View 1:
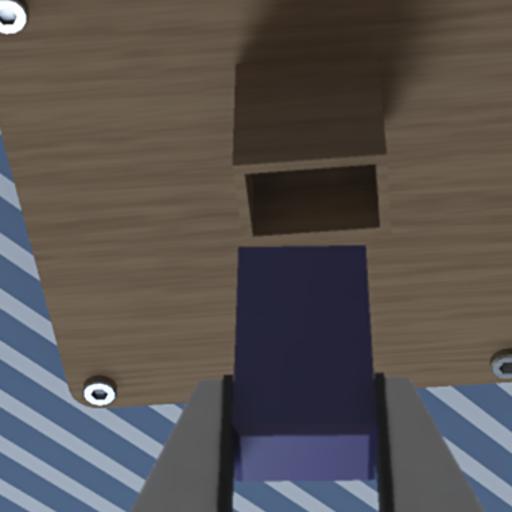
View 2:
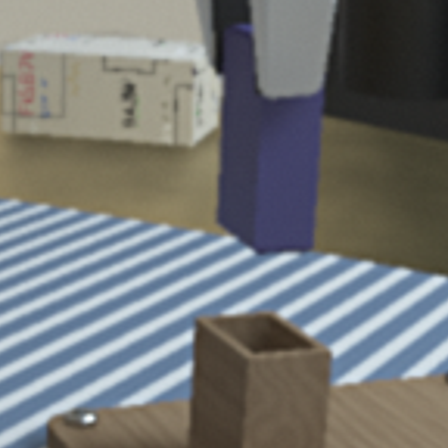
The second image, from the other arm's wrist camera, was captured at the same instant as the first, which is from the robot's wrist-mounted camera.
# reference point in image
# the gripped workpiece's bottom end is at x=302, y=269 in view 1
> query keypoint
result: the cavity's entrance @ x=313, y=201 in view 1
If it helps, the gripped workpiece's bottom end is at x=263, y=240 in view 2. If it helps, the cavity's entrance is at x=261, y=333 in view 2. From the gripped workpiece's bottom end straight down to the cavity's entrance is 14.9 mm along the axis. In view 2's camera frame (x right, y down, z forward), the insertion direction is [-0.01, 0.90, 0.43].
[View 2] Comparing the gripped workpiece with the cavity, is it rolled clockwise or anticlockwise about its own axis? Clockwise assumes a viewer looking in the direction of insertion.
Clockwise
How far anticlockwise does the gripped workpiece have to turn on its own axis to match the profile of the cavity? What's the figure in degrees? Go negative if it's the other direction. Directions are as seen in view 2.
4
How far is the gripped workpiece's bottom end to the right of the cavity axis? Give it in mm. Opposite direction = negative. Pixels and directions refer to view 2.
-0.6
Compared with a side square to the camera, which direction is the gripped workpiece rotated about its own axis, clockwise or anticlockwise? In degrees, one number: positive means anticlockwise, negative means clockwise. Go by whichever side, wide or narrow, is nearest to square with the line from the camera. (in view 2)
22
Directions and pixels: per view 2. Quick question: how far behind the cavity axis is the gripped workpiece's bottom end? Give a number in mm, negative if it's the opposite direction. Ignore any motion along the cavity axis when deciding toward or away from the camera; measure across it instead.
-2.0
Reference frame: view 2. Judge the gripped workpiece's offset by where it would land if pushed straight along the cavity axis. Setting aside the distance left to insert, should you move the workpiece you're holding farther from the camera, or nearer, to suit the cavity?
Farther
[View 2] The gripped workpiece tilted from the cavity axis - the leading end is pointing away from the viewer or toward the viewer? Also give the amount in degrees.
0°
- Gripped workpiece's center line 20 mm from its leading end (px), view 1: x=303, y=386
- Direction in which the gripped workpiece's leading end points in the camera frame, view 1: [0.01, -0.67, 0.75]
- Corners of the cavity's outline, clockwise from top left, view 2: x=206, y=318, x=269, y=313, x=319, y=348, x=253, y=354
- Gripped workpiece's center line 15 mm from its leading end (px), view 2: x=269, y=140
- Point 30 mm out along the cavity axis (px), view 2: x=272, y=137
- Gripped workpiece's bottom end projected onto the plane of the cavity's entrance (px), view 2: x=257, y=337
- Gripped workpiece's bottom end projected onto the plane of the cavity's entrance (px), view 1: x=300, y=193
